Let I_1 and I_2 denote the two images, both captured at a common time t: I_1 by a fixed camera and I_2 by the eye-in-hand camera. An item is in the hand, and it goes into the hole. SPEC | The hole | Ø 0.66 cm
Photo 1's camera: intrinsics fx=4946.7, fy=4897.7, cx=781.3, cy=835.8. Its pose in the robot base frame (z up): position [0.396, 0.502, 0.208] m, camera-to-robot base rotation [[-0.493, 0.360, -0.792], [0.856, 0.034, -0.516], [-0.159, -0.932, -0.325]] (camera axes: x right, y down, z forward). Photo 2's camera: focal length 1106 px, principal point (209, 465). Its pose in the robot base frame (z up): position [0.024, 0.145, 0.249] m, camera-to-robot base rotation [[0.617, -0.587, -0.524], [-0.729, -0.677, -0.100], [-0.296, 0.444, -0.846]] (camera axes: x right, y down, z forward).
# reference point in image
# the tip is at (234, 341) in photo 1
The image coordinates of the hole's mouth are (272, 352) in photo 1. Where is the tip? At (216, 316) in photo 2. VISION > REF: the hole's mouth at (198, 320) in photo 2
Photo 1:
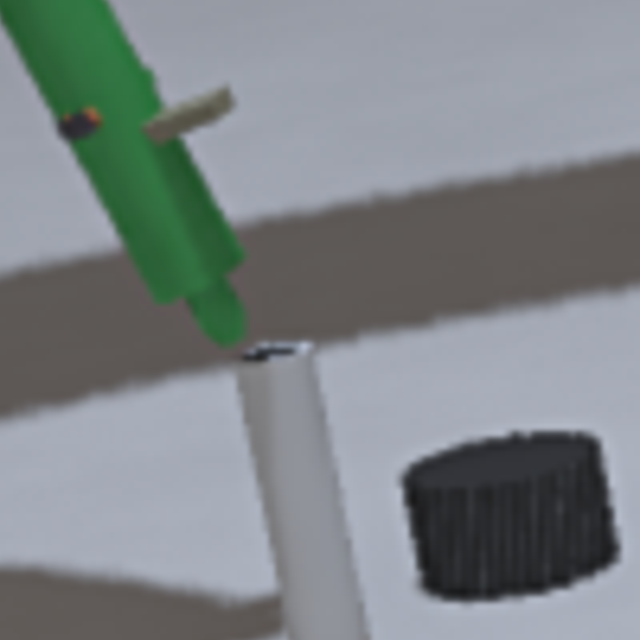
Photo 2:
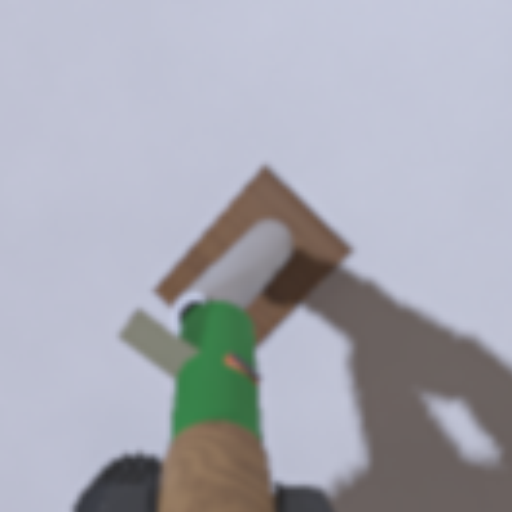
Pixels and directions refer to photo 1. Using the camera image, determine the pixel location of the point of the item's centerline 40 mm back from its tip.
(71, 42)
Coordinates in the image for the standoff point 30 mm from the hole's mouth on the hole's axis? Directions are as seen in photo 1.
(222, 107)
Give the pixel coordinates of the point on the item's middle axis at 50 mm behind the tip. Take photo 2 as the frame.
(216, 460)
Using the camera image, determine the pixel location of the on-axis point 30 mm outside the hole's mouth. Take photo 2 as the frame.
(135, 388)
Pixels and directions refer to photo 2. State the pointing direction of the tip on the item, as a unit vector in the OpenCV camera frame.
[0.01, -0.48, 0.87]
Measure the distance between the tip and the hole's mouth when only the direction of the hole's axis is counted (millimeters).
2.7 mm
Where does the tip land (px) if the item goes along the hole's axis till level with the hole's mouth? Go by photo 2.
(221, 311)
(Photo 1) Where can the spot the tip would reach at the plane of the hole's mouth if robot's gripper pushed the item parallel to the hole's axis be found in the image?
(239, 362)
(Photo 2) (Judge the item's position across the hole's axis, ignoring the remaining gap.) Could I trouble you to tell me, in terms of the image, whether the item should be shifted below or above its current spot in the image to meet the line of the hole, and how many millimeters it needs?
Below, 2.1 mm
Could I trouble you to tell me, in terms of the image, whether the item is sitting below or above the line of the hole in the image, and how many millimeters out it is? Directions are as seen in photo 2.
Above, 2.1 mm
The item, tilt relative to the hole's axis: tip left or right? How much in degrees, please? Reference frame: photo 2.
Left, 17 deg
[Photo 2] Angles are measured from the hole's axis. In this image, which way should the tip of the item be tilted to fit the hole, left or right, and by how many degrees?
Right, 17 degrees
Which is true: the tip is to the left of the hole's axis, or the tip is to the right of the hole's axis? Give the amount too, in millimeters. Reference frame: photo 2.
Right, 4.1 mm
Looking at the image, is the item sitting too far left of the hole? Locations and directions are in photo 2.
No
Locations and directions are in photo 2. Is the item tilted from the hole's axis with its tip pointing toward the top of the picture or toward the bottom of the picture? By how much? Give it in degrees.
Up, 1 deg
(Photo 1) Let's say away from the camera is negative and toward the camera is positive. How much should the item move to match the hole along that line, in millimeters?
-2.2 mm
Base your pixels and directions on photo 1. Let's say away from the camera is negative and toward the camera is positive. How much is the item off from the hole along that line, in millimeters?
+2.2 mm
